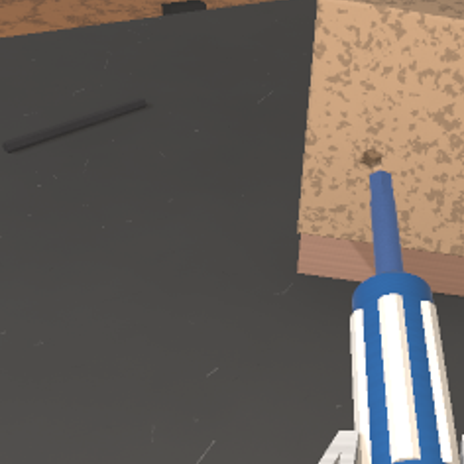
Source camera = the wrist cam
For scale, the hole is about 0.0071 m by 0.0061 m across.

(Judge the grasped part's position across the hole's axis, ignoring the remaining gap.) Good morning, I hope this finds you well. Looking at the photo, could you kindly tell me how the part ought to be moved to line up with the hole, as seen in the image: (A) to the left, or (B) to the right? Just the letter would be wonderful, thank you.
A
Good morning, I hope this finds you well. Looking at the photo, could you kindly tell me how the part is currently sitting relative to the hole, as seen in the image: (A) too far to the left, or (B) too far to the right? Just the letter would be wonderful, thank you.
B
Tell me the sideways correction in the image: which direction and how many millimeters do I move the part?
Left, 3 mm
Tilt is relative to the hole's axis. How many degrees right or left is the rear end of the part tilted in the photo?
9.1° right.
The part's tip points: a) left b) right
a
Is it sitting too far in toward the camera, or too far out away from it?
Too far in toward the camera
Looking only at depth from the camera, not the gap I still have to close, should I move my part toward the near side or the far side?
Toward the far side.
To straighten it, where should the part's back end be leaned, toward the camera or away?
It should be leaned toward the camera.
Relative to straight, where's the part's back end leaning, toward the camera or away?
It's leaning away from the camera.
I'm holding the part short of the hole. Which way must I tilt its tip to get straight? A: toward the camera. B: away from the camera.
B
